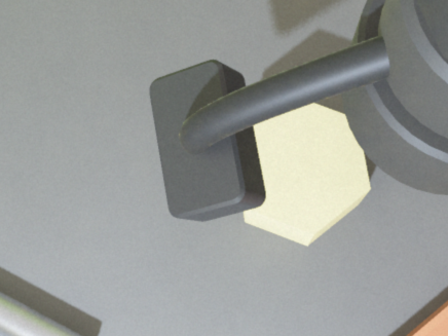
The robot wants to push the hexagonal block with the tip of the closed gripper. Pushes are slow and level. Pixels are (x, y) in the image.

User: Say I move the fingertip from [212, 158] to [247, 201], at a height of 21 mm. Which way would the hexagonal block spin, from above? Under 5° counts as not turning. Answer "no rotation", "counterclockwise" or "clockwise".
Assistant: counterclockwise
